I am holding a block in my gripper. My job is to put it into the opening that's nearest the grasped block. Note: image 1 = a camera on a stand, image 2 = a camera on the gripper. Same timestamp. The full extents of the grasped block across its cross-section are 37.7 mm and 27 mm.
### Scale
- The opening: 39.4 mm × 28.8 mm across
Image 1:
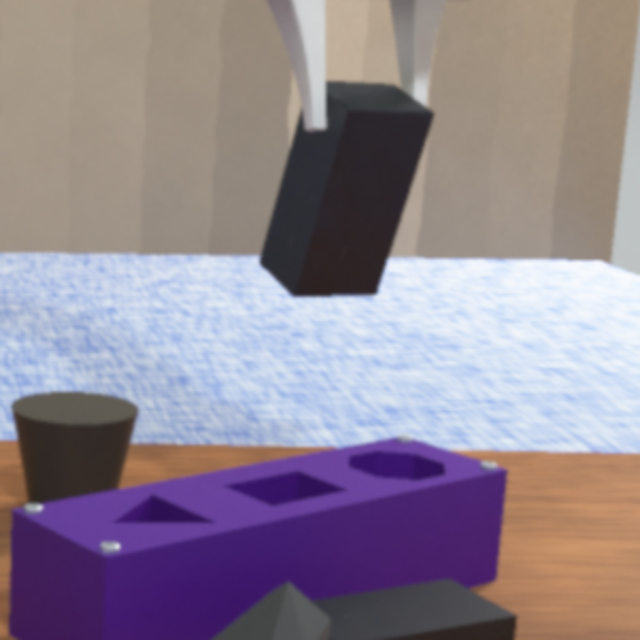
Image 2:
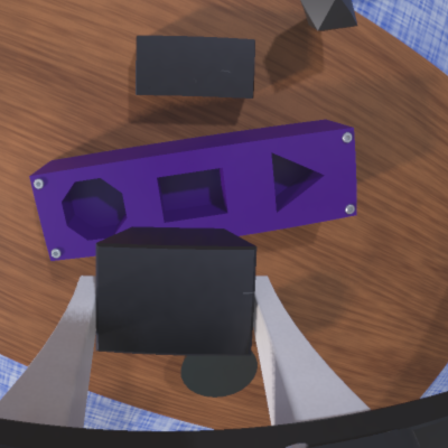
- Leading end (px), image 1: (317, 281)
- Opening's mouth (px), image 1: (285, 487)
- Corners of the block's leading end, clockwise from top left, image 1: (260, 265), (339, 265), (373, 296), (293, 298)
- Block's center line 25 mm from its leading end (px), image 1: (334, 221)
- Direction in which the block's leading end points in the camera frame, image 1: [-0.21, 0.85, 0.48]
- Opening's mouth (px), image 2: (193, 195)
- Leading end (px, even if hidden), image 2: (177, 259)
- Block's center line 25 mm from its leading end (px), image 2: (176, 269)
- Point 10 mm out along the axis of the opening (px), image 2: (194, 200)
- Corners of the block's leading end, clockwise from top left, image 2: (134, 228), (221, 230), (219, 290), (133, 288)
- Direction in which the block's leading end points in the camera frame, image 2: [0.05, 0.06, 1.00]
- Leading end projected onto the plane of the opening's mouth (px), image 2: (174, 202)
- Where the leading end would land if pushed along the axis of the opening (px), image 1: (302, 481)
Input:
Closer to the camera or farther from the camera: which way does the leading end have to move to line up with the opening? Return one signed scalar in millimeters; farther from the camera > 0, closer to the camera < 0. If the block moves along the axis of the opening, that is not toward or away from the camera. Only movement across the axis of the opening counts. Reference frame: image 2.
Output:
-3
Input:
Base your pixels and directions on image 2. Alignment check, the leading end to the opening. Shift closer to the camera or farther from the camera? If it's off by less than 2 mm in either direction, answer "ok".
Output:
Closer
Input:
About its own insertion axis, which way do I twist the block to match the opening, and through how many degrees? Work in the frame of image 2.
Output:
Counterclockwise, through 10 degrees.
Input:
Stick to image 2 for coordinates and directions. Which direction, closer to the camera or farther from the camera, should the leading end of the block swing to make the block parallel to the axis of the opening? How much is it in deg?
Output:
18 degrees closer
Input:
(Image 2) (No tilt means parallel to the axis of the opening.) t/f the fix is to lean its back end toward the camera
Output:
false
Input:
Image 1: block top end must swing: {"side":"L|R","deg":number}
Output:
{"side":"L","deg":11}
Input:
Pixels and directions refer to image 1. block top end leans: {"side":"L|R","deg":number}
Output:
{"side":"R","deg":11}
